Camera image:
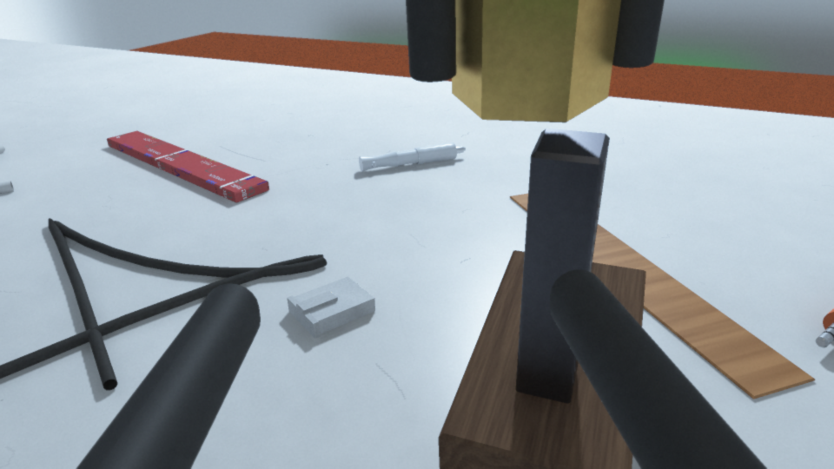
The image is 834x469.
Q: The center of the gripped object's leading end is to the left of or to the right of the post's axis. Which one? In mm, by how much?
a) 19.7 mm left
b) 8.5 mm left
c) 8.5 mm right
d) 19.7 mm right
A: b

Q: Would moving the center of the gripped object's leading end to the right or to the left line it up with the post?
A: right

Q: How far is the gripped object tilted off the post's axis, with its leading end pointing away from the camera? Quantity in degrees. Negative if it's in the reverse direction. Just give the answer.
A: 0.0

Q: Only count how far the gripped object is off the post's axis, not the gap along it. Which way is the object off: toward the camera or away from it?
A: Away from the camera, 4.3 mm.
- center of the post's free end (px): (571, 142)
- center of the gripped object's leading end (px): (527, 97)
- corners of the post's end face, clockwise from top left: (546, 128), (605, 133), (599, 157), (535, 151)
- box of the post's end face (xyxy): [535, 128, 605, 157]
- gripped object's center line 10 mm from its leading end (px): (530, 41)
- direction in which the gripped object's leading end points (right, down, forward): [0.05, 0.84, 0.54]
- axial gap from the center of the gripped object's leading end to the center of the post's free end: 6.7 mm
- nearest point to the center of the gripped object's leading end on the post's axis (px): (575, 106)
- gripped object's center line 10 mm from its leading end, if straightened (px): (530, 41)
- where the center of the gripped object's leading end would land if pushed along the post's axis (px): (525, 131)
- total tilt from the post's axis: 0.0°
